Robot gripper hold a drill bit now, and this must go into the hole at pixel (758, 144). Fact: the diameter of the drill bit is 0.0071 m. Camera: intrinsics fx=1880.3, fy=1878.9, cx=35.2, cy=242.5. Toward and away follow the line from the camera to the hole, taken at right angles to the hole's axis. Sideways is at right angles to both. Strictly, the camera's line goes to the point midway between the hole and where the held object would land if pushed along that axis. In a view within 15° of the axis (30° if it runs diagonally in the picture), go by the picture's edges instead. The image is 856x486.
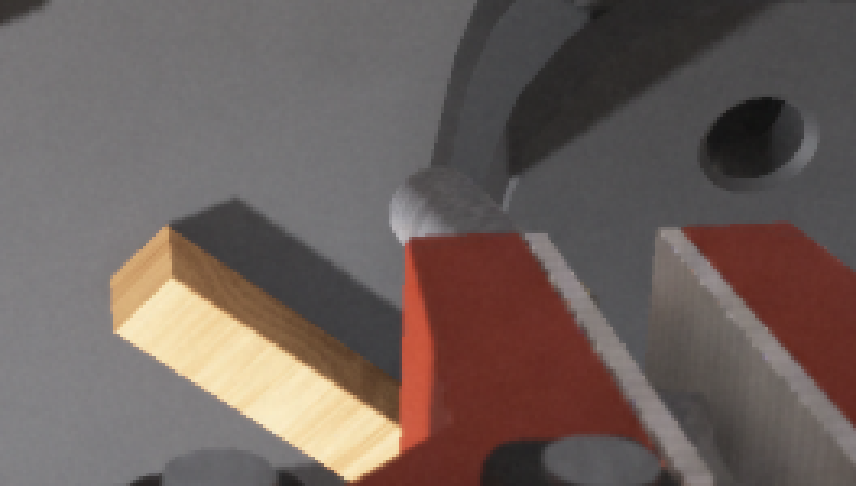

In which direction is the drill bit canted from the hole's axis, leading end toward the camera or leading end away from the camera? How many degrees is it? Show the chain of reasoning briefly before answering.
If it were straight, the drill bit would be seen about 37° from end-on
It's seen about 20° from end-on
Its back end leans 37 - 20 = 17° toward the camera, so its leading end points away from the camera
=> away, 17 degrees
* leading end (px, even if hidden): [433, 209]
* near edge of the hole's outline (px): [744, 108]
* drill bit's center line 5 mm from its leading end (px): [449, 225]
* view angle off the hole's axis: 39 degrees
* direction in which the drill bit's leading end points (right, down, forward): [-0.03, -0.26, 0.96]
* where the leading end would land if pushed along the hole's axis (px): [424, 180]
